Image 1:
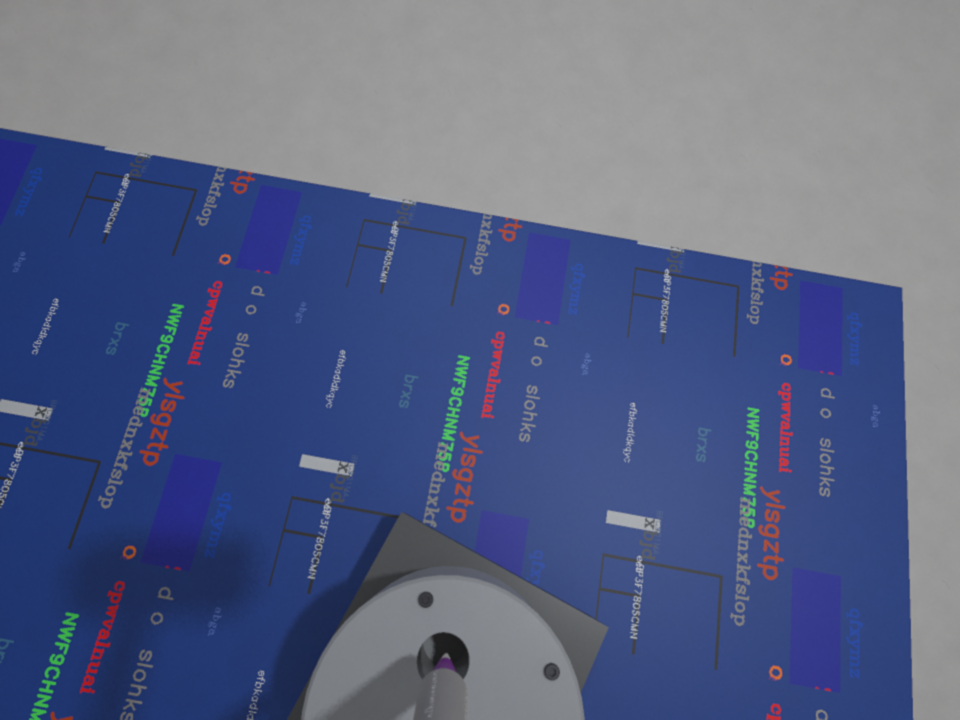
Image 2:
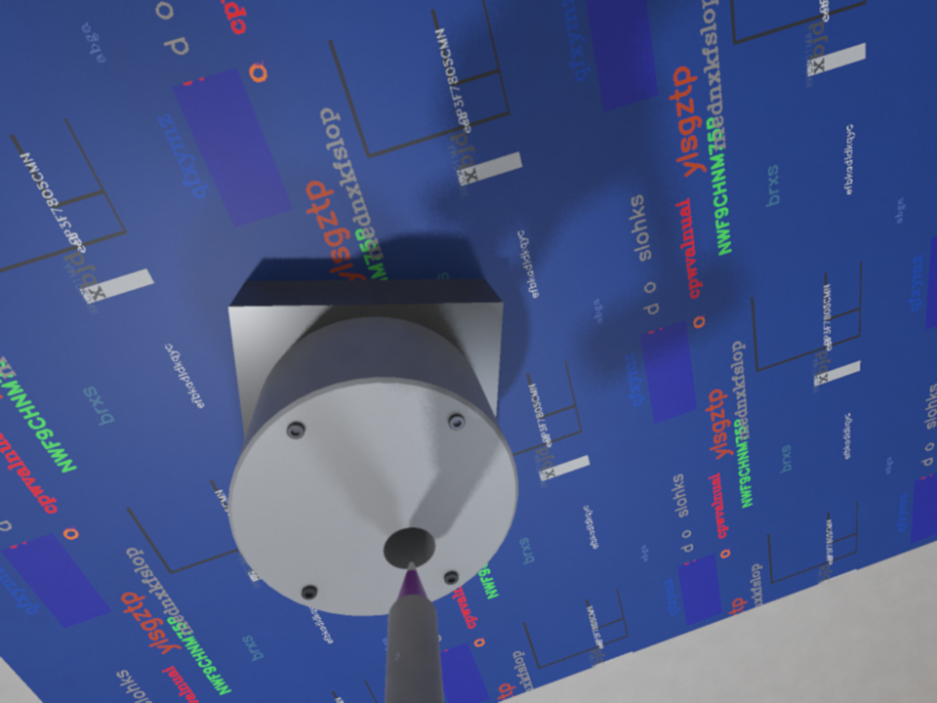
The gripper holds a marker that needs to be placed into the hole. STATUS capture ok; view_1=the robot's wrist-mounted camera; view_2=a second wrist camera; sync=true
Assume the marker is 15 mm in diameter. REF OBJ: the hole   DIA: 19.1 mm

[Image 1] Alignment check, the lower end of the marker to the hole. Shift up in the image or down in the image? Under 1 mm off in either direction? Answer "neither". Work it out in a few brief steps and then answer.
Leading end at (446, 655), hole at (443, 660)
Gap along the axis ≈ 4.6 mm
Pushed straight in, it lands at (446, 652)
Its miss has a component of 8.0 px up in the image
Scale that way ≈ 3.05 px/mm
Offset = 8.0 / 3.05 = 2.6 mm
So: Down

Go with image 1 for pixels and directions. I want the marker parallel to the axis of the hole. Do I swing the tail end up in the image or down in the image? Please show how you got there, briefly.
Leading end at (446, 655)
30 mm back along its center line: (442, 696)
If it were straight, that would be at (444, 675)
The difference has a component of 20.9 px down in the image
At about 3.66 px/mm, that's 20.9 / 3.66 = 5.7 mm
Its tail end leans asin(5.7 / 30) = 11° that way, so its leading end points up in the image
So: Up

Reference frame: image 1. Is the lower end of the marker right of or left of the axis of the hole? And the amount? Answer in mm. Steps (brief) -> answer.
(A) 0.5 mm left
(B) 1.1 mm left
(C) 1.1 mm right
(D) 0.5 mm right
Leading end at (446, 655), hole at (443, 660)
Gap along the axis ≈ 4.6 mm
Pushed straight in, it lands at (446, 652)
Its miss has a component of 3.1 px right
Scale that way ≈ 2.78 px/mm
Offset = 3.1 / 2.78 = 1.1 mm
So: C

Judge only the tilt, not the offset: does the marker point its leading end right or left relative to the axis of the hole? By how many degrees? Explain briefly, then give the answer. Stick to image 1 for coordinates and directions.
Leading end at (446, 655)
30 mm back along its center line: (442, 696)
If it were straight, that would be at (444, 675)
The difference has a component of 1.6 px left
At about 3.29 px/mm, that's 1.6 / 3.29 = 0.5 mm
Its tail end leans asin(0.5 / 30) = 1° that way, so its leading end points right
So: Right, 1°
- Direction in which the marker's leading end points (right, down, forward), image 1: [-0.02, 0.09, 1.00]
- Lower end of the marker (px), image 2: (411, 563)
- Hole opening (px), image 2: (409, 548)
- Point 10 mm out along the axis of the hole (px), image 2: (412, 568)
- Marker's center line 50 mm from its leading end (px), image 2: (413, 666)
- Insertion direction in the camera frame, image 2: [-0.18, -0.38, 0.91]
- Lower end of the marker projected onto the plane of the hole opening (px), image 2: (410, 554)

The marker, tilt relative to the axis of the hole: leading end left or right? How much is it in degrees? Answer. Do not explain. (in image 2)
Right, 3°

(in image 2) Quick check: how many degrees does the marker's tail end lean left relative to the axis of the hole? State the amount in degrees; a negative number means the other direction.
3

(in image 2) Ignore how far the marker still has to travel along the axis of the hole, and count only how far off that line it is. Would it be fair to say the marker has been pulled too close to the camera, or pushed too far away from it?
pushed

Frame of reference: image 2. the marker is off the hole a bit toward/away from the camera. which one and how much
away, 2.8 mm
